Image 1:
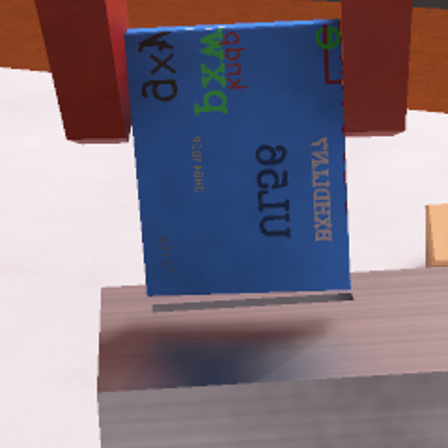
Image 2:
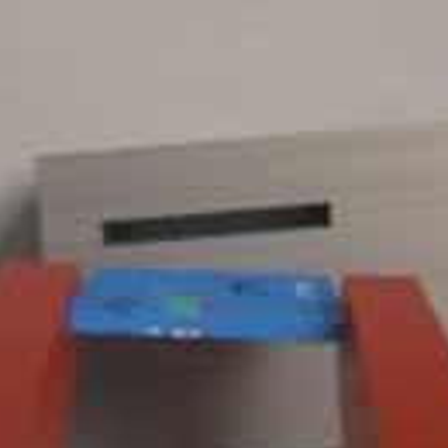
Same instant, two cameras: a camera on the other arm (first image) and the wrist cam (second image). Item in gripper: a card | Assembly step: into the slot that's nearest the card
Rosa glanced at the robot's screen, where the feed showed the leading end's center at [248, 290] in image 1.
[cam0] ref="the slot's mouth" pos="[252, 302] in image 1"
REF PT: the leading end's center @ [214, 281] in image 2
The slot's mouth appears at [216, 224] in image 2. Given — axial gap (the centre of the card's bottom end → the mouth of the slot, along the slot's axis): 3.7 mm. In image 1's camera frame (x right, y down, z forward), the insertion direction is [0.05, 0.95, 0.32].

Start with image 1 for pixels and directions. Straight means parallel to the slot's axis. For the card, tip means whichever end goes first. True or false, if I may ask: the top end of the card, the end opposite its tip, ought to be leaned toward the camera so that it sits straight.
False
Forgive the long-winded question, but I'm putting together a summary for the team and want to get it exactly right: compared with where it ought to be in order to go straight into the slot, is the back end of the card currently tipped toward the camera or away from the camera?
Toward
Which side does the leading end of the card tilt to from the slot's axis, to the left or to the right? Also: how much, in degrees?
1 degree right
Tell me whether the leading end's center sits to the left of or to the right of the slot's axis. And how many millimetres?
0 mm
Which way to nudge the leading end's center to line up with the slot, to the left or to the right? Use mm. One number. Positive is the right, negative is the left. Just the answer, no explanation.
0
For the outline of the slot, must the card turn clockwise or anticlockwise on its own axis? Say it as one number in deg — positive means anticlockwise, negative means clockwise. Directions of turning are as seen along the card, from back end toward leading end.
+7
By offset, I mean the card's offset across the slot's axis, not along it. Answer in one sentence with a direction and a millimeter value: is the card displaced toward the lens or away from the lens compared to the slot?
It is displaced 6 mm toward the lens.
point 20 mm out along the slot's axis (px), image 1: [246, 144]
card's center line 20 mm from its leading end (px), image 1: [238, 128]
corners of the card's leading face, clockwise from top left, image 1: [149, 290], [350, 283], [350, 290], [147, 297]
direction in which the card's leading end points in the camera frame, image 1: [0.07, 0.93, 0.37]
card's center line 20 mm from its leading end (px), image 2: [210, 307]
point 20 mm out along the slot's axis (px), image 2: [216, 231]
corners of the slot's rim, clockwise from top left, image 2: [100, 221], [330, 201], [332, 227], [102, 247]
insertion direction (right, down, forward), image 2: [-0.02, 0.02, 1.00]
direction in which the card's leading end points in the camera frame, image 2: [0.00, -0.04, 1.00]
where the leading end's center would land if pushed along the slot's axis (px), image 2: [214, 278]
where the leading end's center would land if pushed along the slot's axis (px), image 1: [250, 319]
